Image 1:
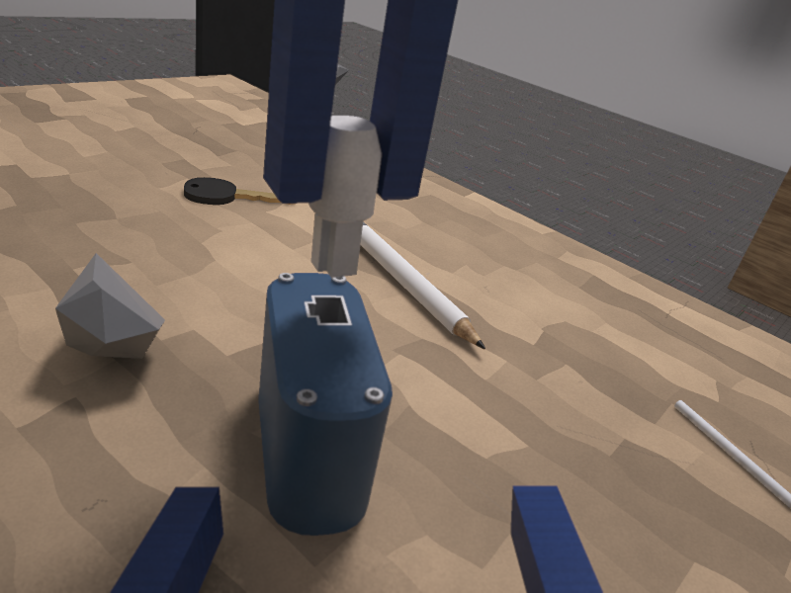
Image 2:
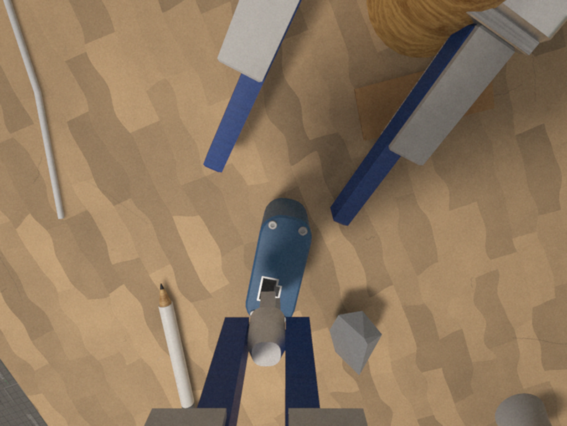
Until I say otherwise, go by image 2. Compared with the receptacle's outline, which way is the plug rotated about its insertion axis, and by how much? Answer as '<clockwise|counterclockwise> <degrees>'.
counterclockwise 12.3
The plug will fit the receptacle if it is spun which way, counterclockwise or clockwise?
clockwise
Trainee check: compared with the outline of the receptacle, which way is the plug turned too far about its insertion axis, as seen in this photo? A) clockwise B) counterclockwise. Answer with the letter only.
B
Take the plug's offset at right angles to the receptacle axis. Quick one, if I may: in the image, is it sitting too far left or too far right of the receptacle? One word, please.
right
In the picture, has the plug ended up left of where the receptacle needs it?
No
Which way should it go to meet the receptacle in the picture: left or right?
Left
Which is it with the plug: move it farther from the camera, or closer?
Move it farther from the camera, 1.0 mm.
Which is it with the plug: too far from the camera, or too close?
Too close to the camera, 1.0 mm.
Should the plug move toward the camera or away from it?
away
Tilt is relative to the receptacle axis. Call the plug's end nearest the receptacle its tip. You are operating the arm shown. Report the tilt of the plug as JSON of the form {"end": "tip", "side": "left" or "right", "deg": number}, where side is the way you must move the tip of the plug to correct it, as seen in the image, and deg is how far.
{"end": "tip", "side": "right", "deg": 1.7}
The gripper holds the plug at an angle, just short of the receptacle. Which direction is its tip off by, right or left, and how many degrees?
Left, 1.7 degrees
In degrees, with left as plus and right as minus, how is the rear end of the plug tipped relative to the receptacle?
-1.7°
